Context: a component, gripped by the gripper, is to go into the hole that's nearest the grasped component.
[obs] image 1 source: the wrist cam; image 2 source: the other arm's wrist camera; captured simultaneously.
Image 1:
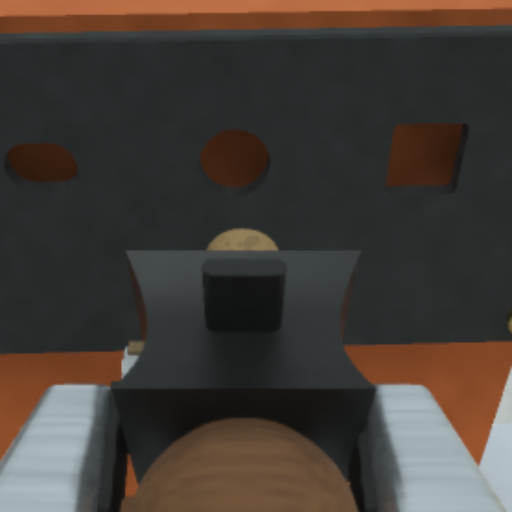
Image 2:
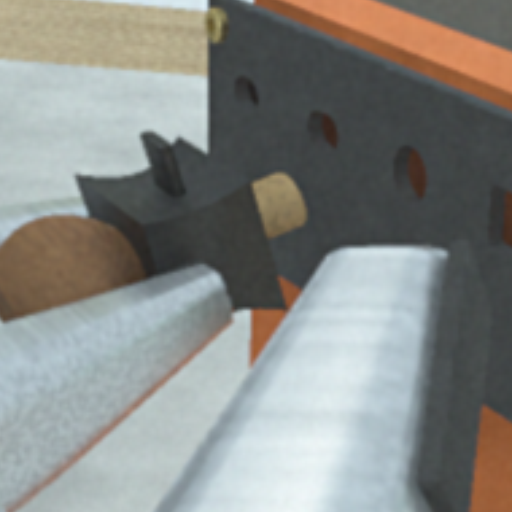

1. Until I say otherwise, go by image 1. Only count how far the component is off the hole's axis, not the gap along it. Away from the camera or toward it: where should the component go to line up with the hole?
Toward it
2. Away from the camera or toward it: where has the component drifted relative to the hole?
Away from it
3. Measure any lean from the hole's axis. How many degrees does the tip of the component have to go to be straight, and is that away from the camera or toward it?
16°, away from the camera
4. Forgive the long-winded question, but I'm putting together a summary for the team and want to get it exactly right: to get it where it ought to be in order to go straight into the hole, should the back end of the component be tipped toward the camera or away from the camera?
Toward
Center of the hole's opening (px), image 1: [234, 164]
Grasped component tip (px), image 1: [242, 254]
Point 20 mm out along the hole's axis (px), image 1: [240, 238]
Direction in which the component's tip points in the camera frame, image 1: [0.00, -0.86, 0.51]
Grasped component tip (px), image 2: [291, 198]
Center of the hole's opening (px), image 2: [409, 174]
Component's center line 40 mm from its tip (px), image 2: [29, 306]
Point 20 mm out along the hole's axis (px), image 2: [299, 189]
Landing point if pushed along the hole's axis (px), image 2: [410, 182]
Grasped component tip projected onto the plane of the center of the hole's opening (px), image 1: [236, 172]
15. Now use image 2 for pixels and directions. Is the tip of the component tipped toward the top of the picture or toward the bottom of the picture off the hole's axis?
Up
